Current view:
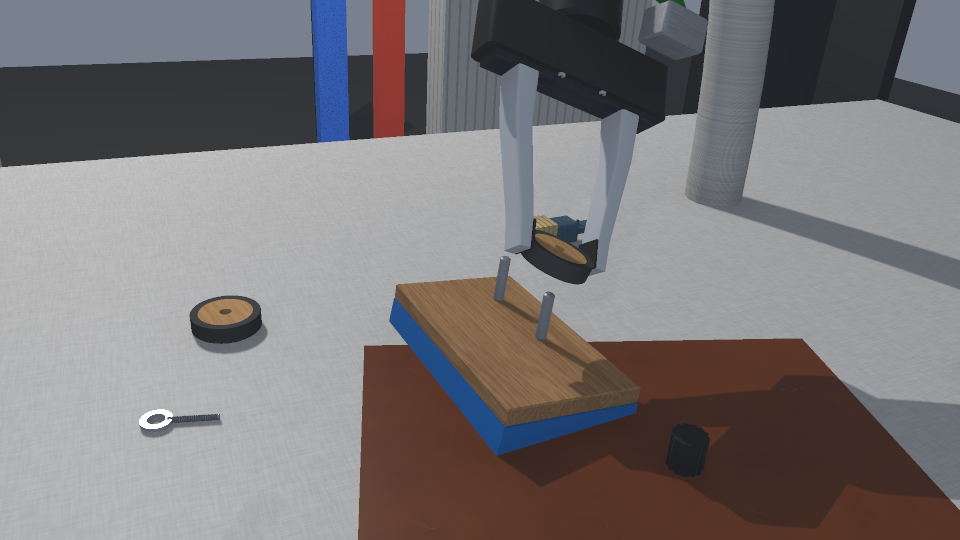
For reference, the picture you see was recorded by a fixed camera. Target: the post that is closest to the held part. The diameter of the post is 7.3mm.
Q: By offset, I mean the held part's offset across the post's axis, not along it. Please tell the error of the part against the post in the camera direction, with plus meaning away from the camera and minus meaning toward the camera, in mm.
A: +3.4 mm

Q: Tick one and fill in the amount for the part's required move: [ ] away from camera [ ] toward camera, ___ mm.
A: Toward camera, 3.4 mm

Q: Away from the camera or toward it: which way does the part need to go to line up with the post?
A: toward

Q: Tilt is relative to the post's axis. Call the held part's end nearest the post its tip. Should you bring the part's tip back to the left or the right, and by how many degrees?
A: The right, 15.8°

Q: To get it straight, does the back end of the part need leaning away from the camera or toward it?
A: Toward the camera

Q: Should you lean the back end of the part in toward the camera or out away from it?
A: toward

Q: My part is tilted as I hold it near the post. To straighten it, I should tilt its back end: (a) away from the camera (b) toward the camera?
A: b

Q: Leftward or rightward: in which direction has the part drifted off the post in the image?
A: Leftward

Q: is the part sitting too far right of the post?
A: no

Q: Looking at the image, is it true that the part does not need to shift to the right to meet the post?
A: No
